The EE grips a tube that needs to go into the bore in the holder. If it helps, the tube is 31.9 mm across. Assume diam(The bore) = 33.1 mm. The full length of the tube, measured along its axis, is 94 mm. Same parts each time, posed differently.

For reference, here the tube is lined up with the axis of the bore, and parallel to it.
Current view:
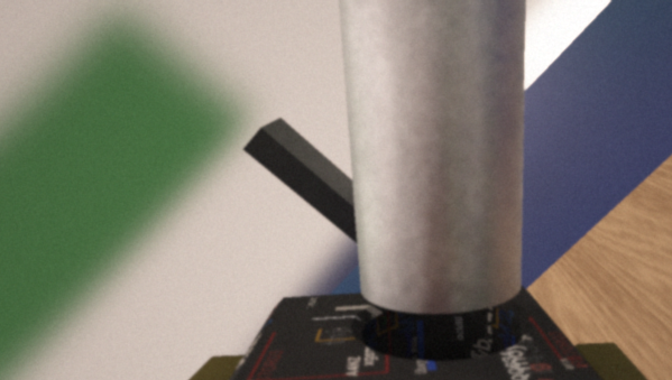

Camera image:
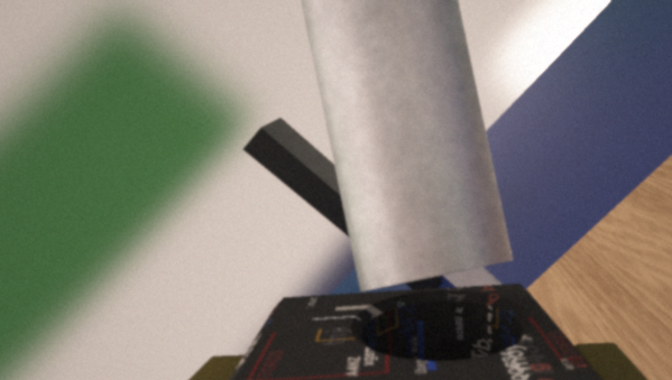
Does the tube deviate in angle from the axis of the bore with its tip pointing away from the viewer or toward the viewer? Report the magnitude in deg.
Toward, 17.5 degrees
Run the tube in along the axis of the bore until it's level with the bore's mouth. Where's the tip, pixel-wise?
[438, 314]

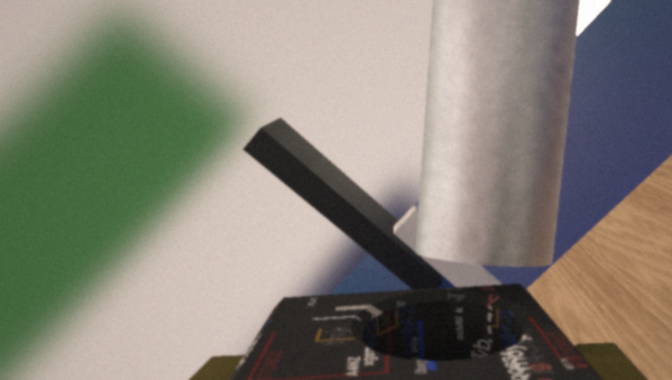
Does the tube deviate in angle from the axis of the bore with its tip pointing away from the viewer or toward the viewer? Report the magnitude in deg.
Toward, 9.0 degrees
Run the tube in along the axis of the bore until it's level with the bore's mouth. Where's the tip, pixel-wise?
[483, 289]

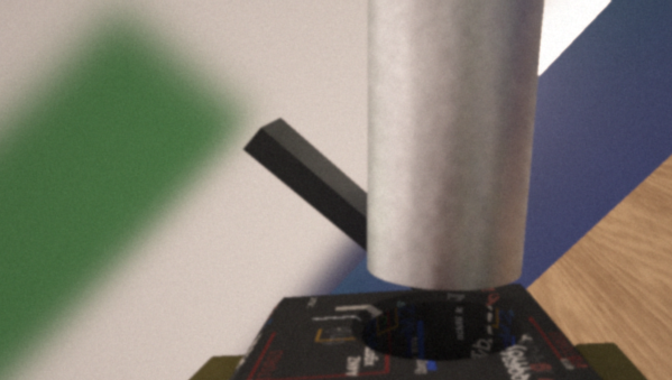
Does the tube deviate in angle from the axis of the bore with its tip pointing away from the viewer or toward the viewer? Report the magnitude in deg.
Toward, 1.2 degrees
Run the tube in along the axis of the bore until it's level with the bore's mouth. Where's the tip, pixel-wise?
[445, 311]

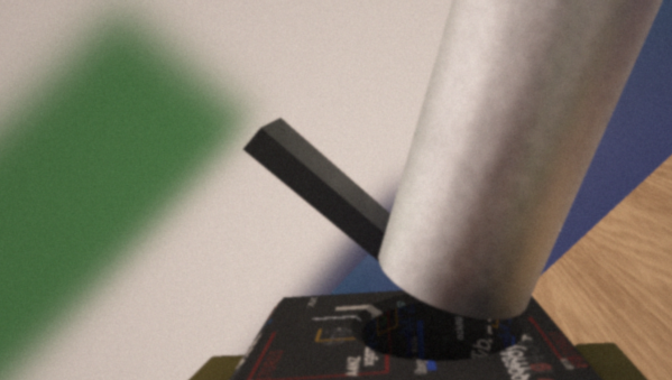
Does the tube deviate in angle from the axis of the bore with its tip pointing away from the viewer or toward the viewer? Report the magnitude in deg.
Away, 7.8 degrees
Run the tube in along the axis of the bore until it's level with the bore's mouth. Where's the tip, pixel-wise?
[454, 314]

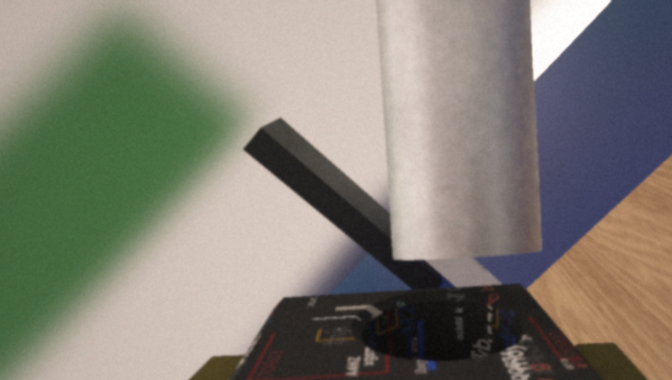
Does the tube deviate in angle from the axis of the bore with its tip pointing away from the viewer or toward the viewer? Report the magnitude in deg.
Toward, 12.5 degrees
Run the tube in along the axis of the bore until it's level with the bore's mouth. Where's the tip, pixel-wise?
[467, 303]

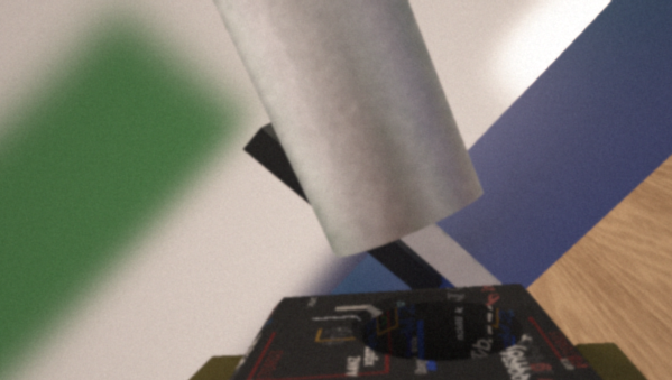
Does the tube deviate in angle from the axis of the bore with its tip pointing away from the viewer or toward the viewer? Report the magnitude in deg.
Toward, 2.9 degrees
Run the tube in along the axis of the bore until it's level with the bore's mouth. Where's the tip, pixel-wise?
[412, 315]

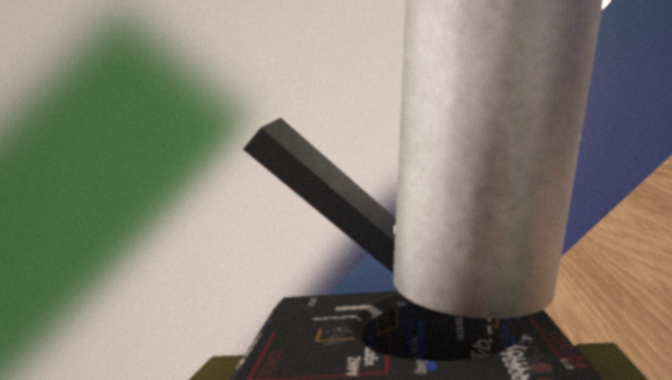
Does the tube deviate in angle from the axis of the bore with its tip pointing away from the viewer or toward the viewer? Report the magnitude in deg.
Away, 3.4 degrees
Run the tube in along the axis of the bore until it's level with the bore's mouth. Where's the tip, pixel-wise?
[473, 319]
